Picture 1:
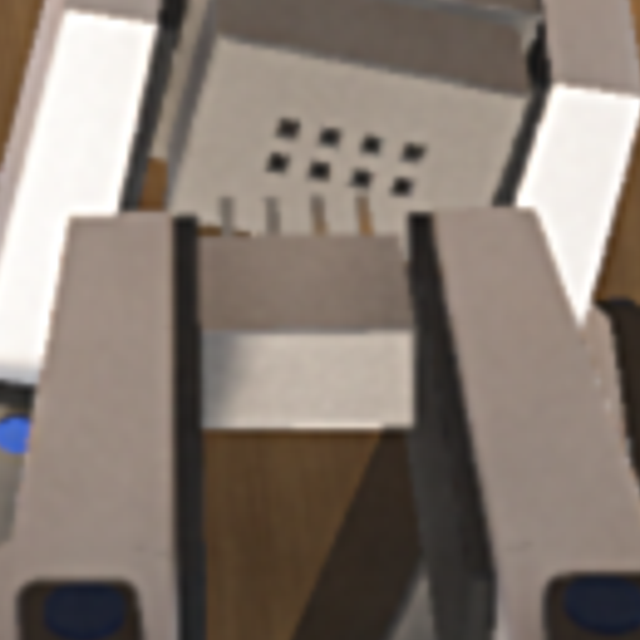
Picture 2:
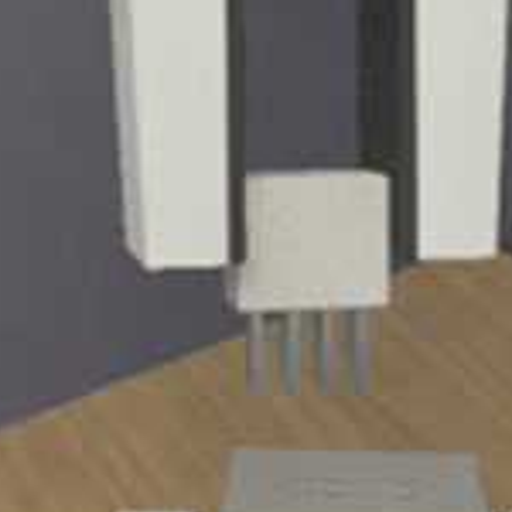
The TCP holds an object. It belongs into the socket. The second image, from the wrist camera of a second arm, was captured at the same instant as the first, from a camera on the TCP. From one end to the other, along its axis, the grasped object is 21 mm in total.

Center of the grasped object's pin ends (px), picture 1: (293, 221)
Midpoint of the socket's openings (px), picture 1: (346, 158)
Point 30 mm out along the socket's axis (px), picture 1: (367, 427)
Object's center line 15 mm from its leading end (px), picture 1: (303, 329)
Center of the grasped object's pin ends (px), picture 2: (306, 387)
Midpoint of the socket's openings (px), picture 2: (353, 485)
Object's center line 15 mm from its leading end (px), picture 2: (305, 237)
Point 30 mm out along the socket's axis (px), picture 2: (358, 196)
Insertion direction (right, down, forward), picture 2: [-0.01, 0.98, 0.18]
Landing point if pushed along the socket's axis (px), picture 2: (305, 481)
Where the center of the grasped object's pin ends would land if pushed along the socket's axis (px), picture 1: (290, 140)
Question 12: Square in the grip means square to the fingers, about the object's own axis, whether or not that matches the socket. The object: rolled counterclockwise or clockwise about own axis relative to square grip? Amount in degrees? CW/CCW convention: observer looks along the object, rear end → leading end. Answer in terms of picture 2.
0°
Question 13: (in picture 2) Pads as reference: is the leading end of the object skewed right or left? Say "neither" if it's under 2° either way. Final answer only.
neither
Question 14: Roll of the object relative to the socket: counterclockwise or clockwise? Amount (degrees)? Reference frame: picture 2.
Counterclockwise, 14°
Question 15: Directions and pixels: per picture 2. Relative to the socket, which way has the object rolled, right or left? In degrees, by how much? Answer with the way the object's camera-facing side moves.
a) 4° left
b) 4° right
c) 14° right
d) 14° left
c
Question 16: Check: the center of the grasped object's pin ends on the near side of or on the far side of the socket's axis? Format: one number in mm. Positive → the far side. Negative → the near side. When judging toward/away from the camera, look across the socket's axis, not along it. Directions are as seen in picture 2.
1
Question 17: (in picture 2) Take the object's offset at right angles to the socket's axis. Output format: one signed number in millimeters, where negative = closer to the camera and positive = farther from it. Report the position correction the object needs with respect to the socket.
-1
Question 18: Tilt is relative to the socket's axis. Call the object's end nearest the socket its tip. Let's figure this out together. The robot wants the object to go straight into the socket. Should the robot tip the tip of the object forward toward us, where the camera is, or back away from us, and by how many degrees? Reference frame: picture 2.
Back away from us, 9 degrees.
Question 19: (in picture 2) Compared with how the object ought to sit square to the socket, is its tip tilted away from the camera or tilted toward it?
Toward it
